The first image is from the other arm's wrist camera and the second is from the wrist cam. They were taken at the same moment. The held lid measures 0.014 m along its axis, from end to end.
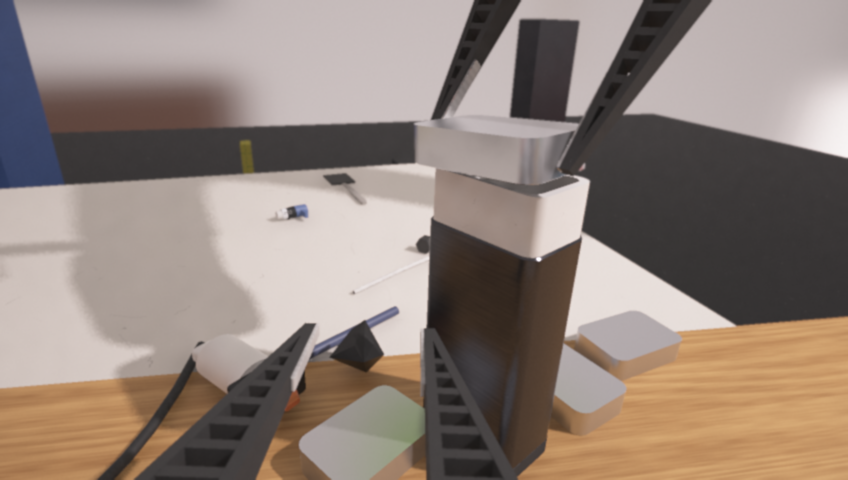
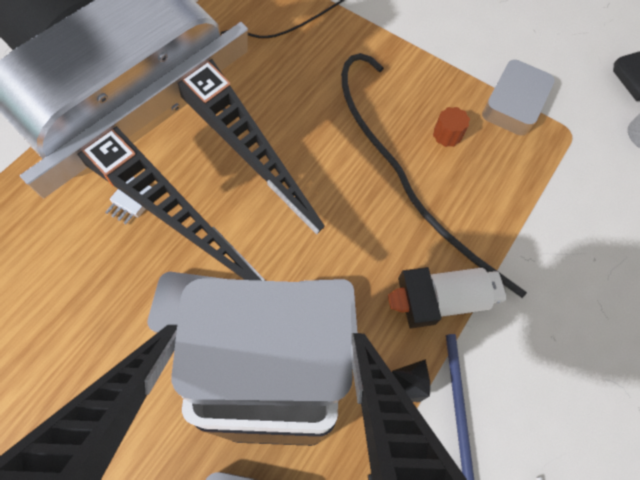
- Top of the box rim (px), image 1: (509, 172)
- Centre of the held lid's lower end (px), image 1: (496, 164)
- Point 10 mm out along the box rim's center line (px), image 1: (512, 146)
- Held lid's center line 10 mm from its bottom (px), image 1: (497, 137)
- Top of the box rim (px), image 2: (263, 373)
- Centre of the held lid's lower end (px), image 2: (264, 347)
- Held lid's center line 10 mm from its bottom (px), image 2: (265, 340)
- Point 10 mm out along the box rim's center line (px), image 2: (261, 368)
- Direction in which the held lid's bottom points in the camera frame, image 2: [-0.11, 0.40, 0.91]
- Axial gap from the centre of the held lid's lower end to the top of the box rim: 0.44 cm
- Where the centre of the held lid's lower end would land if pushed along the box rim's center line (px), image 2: (265, 349)
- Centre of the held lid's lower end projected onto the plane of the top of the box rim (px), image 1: (495, 176)
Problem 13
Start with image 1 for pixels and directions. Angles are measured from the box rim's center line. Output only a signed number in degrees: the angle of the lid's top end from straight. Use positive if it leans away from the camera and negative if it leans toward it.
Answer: 2
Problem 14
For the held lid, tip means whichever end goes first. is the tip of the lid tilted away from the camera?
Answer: no
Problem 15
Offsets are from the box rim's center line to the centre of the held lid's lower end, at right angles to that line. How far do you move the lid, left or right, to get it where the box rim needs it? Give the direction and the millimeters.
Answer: 5.1 mm right
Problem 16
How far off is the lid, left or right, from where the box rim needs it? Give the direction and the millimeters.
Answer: 5.1 mm left
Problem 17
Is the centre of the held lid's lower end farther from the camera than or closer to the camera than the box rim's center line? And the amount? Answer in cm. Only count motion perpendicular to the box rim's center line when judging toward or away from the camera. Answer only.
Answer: Closer, 0.64 cm
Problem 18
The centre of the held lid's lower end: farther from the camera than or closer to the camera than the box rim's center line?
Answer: Closer
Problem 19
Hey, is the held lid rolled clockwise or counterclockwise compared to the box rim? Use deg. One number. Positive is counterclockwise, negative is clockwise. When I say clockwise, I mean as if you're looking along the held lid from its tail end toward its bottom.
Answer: 2
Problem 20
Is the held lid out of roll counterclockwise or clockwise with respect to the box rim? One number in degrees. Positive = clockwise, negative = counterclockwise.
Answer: -2
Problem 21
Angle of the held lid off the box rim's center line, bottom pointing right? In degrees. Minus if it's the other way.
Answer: 3
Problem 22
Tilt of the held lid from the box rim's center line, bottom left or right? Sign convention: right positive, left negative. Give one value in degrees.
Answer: 3
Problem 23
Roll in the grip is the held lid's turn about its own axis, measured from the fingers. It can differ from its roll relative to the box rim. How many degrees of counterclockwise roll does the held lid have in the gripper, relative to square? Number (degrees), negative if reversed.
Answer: 2
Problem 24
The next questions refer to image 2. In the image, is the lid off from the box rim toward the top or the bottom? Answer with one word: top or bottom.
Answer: top
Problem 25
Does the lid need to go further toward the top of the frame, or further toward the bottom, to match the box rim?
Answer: Further toward the bottom
